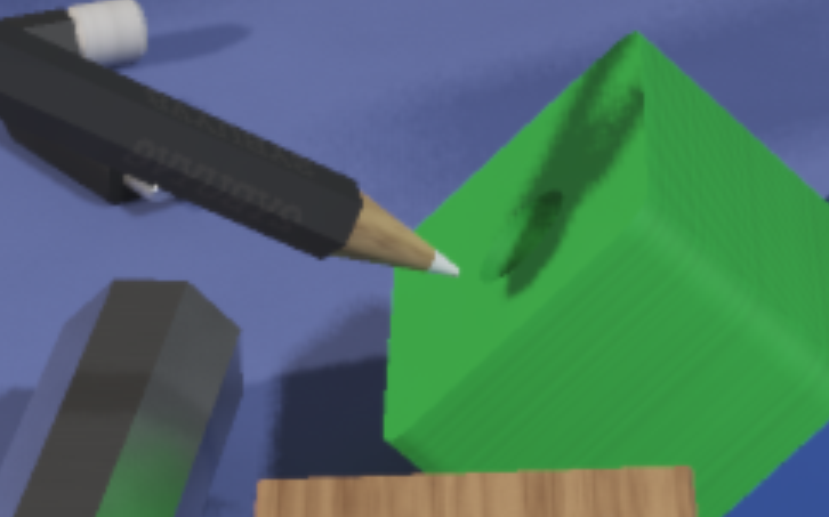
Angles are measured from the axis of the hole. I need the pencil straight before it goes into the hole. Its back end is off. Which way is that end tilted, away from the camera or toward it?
Toward the camera.
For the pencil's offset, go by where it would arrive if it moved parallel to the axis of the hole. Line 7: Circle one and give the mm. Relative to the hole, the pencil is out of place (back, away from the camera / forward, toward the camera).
Forward, toward the camera, 15.7 mm
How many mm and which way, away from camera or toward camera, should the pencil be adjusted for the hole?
15.7 mm away from the camera.
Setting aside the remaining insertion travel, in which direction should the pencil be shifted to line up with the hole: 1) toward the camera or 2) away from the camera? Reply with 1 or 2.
2
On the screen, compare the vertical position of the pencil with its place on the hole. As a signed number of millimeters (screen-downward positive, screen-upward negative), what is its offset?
+7.9 mm
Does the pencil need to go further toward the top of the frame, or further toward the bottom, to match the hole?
Further toward the top
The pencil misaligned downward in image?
Yes
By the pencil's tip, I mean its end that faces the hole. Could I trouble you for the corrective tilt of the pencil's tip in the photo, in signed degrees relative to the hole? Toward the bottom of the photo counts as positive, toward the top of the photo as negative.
+15°
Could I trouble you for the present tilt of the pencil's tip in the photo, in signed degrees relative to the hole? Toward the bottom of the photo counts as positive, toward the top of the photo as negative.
-15°
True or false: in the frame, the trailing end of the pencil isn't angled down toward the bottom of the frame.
False
